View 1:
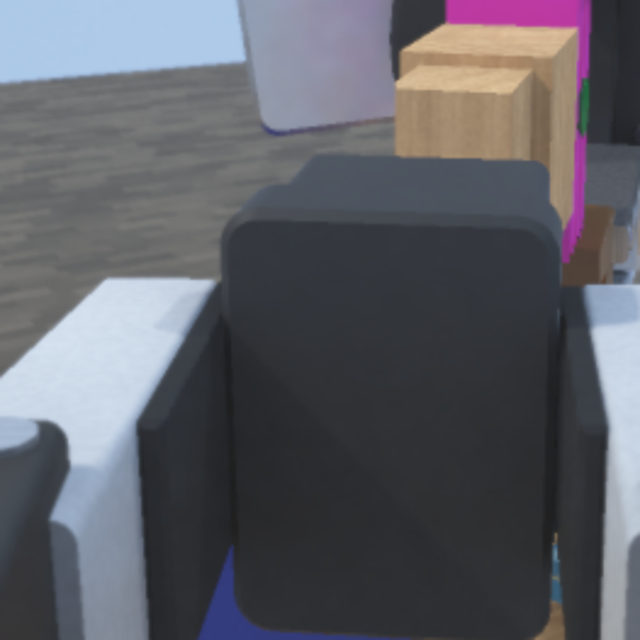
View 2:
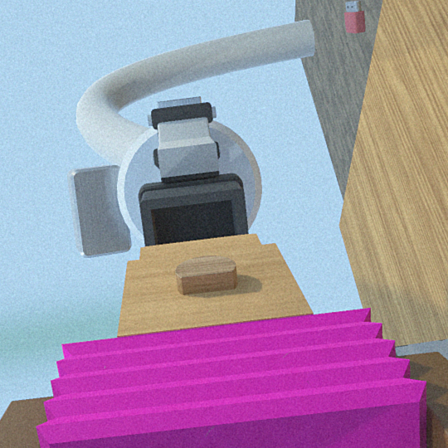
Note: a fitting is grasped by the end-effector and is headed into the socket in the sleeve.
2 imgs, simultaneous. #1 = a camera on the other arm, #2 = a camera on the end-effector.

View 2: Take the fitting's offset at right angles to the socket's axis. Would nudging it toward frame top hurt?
Yes
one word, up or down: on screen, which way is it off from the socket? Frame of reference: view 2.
up
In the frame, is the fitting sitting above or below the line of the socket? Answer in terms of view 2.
Above
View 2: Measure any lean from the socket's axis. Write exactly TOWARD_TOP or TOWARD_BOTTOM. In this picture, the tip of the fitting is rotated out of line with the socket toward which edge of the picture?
TOWARD_TOP
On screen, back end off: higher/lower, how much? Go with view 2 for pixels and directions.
Lower, 6°
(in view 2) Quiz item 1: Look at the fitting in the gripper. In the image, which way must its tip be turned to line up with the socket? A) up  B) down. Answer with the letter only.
B
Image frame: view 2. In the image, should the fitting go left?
No
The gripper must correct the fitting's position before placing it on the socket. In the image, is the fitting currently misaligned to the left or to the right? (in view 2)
To the left
